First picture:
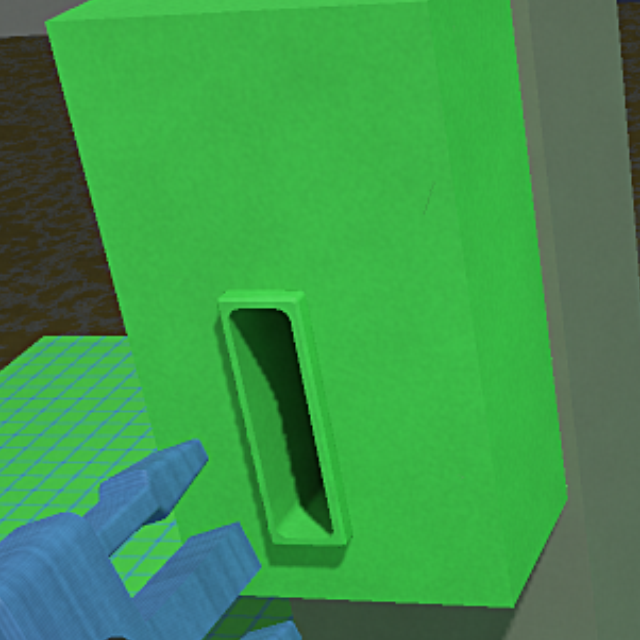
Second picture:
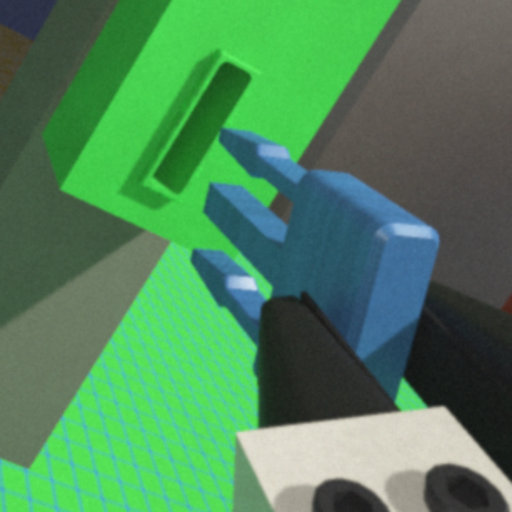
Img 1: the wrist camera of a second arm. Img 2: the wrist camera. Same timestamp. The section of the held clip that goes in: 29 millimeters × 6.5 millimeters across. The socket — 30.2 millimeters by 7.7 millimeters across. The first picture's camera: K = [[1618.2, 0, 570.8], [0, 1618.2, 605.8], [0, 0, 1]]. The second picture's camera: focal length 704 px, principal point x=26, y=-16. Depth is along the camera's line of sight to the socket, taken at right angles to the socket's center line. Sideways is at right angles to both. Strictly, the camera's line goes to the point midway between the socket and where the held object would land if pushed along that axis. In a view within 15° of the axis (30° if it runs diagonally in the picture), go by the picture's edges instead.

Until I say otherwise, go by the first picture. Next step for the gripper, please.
Swing the held clip's back end 5° away from the camera, pivoting on its leading end. Twist it 18° clockwise, as seen from its back end. Shift the held clip 4.0 mm left and 4.0 mm towards the camera. Then guide it straight in.
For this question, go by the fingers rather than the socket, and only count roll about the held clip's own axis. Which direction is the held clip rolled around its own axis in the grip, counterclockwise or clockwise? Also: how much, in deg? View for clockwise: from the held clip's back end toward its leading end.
13° clockwise
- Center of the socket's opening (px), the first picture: x=282, y=428
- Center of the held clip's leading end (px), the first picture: x=227, y=549
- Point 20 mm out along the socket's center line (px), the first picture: x=212, y=510
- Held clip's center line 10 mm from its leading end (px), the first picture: x=191, y=590
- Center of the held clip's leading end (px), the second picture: x=221, y=197
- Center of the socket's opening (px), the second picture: x=200, y=129
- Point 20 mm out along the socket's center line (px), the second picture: x=240, y=174
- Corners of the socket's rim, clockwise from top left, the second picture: x=223, y=59, x=254, y=75, x=178, y=197, x=148, y=182
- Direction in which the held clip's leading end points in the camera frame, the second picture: [-0.19, -0.15, 0.97]
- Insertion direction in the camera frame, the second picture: [-0.11, -0.21, 0.97]
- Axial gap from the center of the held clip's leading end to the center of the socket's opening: 18.7 mm
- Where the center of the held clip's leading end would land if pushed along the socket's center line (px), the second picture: x=186, y=152
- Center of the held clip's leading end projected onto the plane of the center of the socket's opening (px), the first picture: x=291, y=471
